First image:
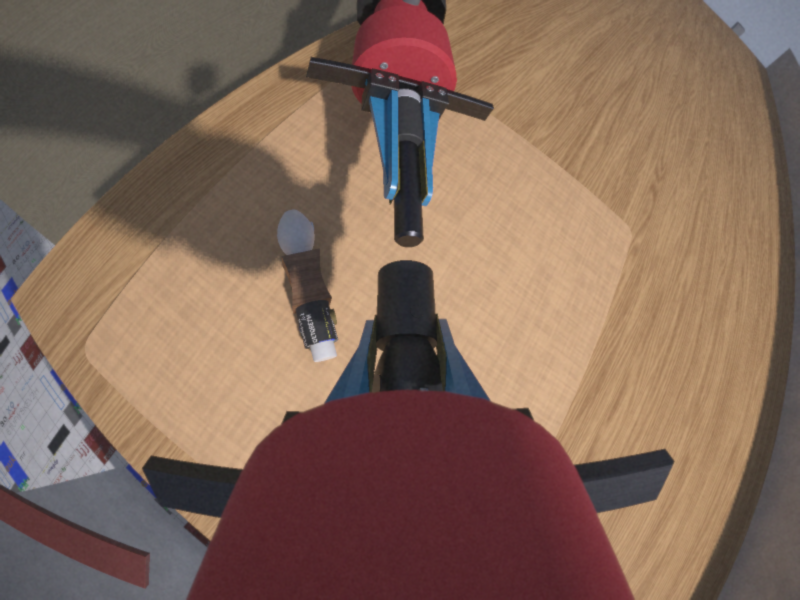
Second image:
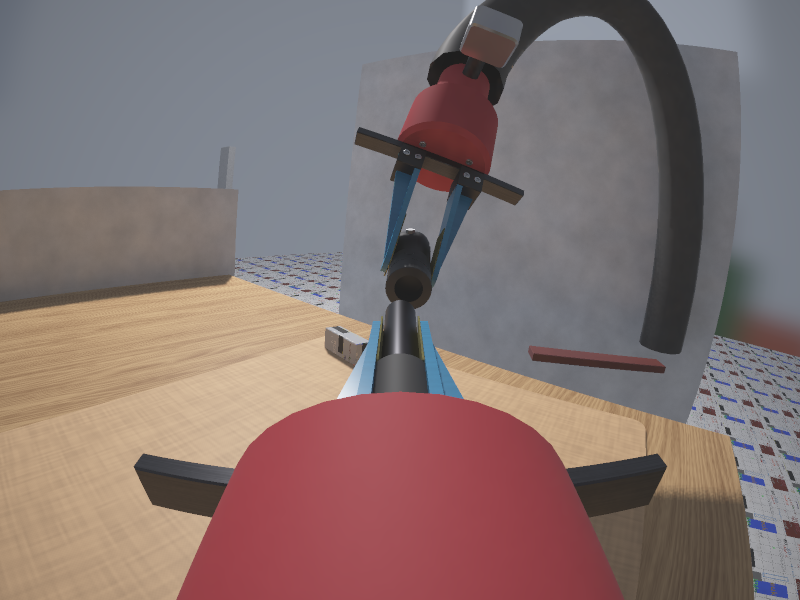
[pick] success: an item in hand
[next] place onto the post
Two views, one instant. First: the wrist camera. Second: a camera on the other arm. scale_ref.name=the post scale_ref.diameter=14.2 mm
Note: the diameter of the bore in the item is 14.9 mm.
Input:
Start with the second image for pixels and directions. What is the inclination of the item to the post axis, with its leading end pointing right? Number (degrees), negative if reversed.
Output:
-2

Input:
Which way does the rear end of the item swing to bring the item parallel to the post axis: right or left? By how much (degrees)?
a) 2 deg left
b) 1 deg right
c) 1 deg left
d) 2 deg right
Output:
a

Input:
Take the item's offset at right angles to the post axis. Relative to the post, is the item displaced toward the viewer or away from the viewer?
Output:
Toward the viewer

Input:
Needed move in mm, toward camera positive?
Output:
-5.2 mm
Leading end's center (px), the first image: (405, 274)
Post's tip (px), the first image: (409, 241)
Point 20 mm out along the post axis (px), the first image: (410, 279)
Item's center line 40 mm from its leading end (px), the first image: (406, 362)
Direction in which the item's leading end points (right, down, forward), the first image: [-0.01, -0.88, 0.47]
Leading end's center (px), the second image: (408, 288)
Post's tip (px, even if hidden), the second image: (400, 313)
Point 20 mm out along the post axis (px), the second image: (400, 299)
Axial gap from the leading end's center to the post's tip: 20.5 mm
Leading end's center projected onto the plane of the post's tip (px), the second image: (409, 302)
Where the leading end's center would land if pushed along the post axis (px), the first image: (404, 234)

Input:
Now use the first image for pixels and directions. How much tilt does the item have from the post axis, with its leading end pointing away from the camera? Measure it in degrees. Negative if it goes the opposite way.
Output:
5
